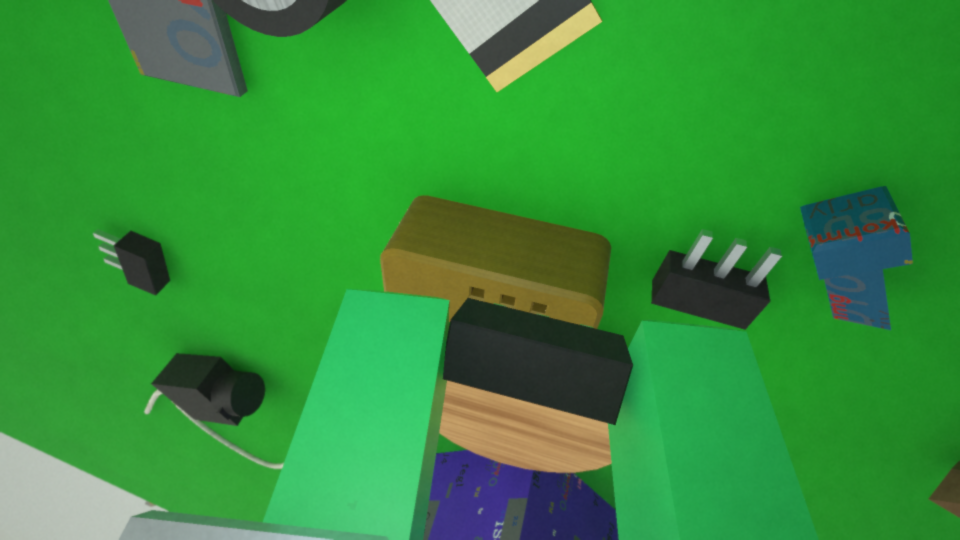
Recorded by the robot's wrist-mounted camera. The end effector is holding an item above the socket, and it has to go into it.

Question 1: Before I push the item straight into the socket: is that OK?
Not yet. Tilt the item's tail end 34° away from the camera, pivoting on its leading end. Shift the item 8 mm left and 24 mm away from the camera. Then guide it straight in.

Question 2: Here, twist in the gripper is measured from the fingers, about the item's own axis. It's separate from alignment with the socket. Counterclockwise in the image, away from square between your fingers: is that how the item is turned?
No

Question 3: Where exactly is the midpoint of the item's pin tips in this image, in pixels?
(541, 320)

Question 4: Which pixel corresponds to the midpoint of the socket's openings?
(507, 301)

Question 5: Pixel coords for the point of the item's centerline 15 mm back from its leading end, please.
(536, 349)

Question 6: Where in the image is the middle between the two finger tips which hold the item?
(534, 341)

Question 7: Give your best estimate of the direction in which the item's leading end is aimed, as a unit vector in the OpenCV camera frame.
[0.17, -0.21, 0.96]

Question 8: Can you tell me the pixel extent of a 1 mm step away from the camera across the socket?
2.6

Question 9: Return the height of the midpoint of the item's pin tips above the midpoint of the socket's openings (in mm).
23

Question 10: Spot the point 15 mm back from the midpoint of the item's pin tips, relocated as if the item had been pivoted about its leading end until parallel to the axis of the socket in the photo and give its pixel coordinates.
(524, 391)

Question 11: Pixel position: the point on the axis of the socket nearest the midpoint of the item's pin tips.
(484, 376)

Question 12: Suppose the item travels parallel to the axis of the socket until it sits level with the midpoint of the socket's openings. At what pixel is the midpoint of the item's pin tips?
(560, 240)
